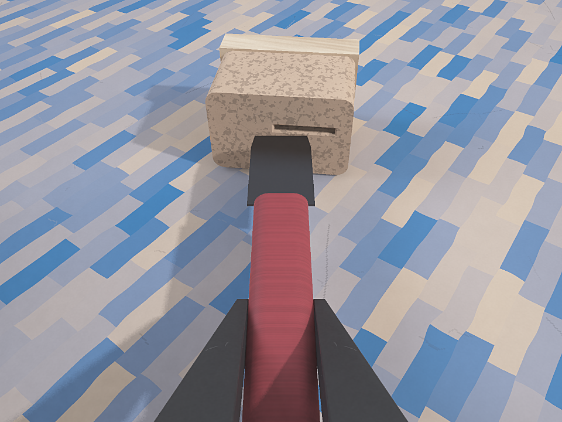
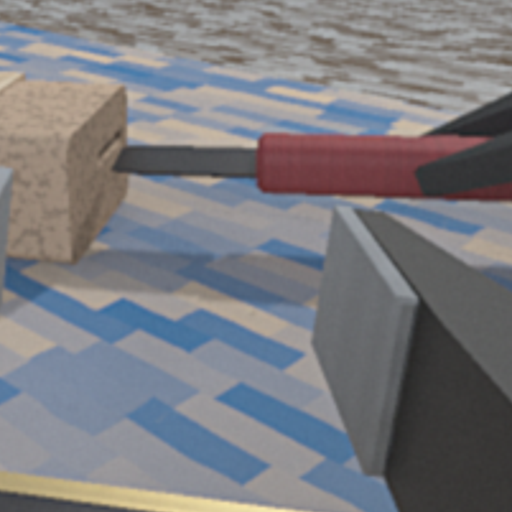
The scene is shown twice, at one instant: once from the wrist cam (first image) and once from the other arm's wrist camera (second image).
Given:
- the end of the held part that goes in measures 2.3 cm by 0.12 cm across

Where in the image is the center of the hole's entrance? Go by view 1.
(304, 130)
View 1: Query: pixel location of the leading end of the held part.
(280, 136)
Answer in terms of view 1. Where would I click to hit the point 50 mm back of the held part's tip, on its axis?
(280, 228)
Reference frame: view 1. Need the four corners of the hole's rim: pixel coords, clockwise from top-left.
(273, 125), (335, 129), (334, 134), (273, 130)
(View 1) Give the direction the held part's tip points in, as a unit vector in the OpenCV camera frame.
[0.00, -0.70, 0.71]
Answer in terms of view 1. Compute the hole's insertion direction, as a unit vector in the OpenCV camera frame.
[0.12, -0.70, 0.71]
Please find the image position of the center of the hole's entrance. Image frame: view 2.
(110, 146)
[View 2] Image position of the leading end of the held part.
(116, 158)
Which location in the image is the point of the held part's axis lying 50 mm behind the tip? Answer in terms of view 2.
(296, 163)
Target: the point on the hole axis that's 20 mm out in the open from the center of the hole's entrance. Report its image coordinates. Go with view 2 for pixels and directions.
(177, 150)
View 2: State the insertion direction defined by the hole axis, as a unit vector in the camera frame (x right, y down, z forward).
[-0.94, -0.07, 0.34]
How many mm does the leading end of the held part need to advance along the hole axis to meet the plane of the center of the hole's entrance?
4.4 mm
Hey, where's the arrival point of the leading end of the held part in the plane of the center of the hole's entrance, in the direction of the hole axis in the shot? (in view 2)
(102, 157)
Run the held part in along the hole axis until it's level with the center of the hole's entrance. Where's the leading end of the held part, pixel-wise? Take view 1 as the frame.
(282, 129)
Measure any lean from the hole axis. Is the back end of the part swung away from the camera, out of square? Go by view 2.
Yes
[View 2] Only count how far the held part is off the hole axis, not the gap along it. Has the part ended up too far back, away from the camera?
No
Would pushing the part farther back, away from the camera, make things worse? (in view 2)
No
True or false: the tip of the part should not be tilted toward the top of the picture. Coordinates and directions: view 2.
False
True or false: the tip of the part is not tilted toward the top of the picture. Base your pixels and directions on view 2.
True
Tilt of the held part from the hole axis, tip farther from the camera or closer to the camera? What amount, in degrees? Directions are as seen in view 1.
farther, 1°
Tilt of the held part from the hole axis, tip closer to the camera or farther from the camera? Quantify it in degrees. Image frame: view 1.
farther, 1°
